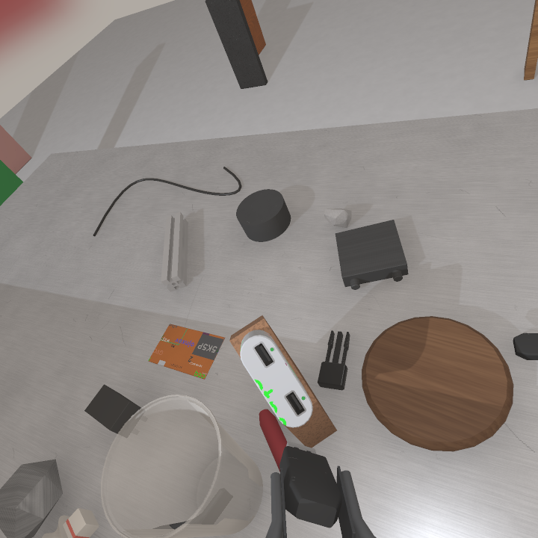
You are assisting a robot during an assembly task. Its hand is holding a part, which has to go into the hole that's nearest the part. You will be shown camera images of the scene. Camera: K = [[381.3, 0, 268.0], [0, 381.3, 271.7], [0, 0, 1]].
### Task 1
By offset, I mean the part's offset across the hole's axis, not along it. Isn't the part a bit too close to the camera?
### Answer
No
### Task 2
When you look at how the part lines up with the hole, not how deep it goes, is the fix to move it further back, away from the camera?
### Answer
No
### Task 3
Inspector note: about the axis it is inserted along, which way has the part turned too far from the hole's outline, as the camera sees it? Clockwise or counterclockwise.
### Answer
counterclockwise
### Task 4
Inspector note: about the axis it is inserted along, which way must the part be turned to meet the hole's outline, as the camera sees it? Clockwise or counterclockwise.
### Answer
clockwise
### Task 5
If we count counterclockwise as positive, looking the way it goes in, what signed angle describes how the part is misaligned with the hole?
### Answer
41°
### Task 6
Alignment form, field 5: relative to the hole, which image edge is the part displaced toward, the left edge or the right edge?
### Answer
Left edge
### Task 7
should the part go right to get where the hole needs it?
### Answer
yes
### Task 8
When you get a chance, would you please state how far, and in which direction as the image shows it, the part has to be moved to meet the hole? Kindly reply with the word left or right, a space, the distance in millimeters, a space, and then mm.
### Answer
right 5.3 mm
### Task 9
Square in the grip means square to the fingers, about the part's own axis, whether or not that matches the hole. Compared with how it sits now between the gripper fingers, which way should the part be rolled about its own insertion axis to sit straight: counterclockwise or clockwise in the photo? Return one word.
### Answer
counterclockwise
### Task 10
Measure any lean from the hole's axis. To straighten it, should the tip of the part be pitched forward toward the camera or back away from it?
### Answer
The tip should be pitched forward toward the camera.
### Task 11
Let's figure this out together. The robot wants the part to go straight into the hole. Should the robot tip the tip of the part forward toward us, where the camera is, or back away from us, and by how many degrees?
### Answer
Forward toward us, 4 degrees.
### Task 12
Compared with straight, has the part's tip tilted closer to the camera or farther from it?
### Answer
Farther from the camera.
